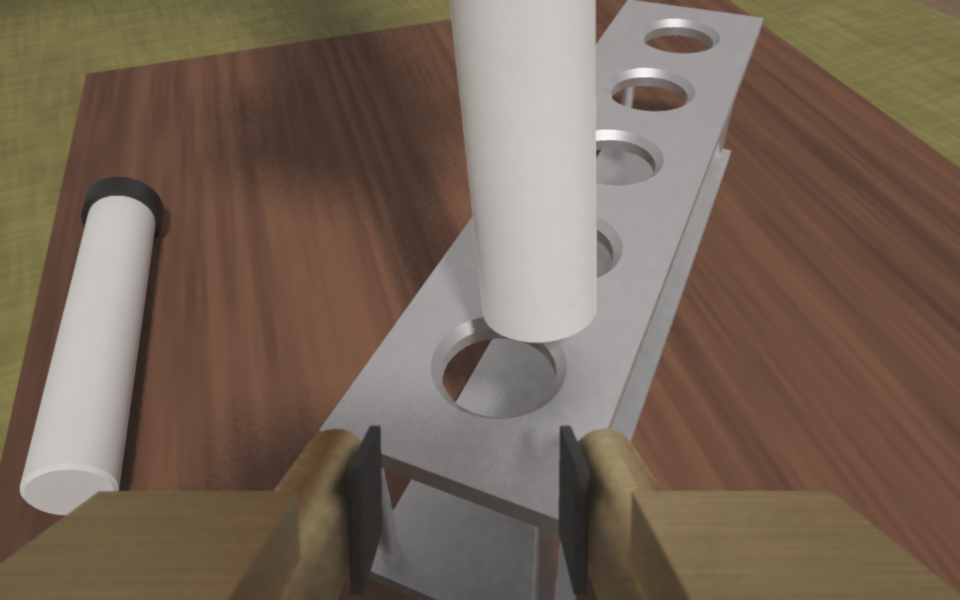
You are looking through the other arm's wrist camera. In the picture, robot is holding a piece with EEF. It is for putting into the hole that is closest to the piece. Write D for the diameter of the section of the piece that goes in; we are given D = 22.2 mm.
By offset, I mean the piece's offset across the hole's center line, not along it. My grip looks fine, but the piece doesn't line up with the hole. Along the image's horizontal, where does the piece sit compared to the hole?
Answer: To the right of it.
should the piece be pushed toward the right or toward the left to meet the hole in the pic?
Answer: toward the left
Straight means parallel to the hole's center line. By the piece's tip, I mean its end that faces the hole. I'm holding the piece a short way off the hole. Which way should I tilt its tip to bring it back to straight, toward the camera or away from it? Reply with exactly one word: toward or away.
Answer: away
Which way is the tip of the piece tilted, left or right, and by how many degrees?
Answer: Right, 4.1 degrees
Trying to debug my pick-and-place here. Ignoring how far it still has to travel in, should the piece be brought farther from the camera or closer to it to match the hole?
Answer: Closer
